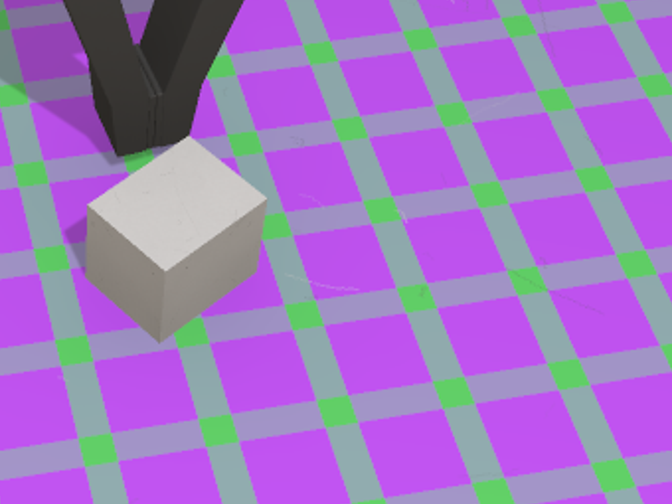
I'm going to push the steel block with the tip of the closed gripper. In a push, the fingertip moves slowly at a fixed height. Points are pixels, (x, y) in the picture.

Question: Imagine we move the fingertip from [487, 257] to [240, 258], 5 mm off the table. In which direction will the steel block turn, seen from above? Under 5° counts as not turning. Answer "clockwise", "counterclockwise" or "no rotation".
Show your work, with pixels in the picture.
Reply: In the picture, it goes mostly left.
The center of mass is at [174, 239]. Projected to the push's height, it's at [172, 259].
The push's line passes through the center of mass.
Pushing left, through the center of mass, slides it with almost no turn.
Answer: no rotation
